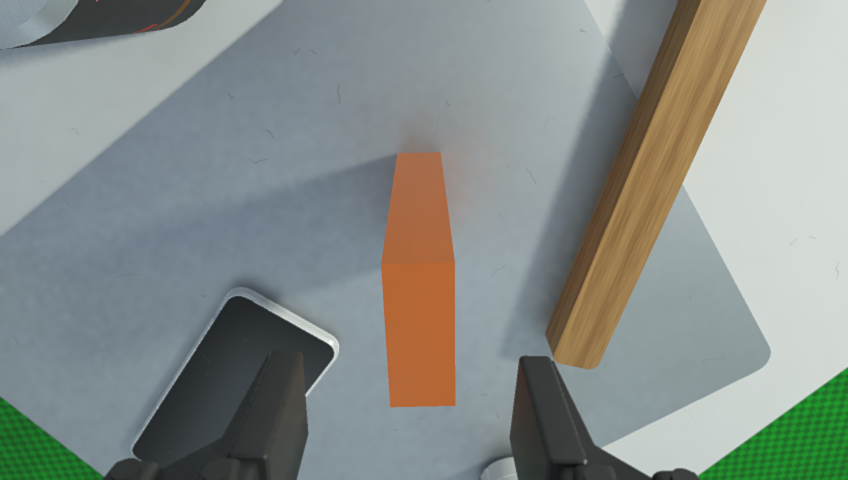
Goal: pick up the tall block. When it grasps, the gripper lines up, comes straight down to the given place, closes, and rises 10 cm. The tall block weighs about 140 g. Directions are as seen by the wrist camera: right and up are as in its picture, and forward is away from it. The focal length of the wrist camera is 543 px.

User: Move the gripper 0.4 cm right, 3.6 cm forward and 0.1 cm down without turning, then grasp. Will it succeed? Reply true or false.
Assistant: false

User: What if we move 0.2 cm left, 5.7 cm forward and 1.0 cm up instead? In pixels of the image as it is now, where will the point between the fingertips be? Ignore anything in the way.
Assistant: (408, 319)
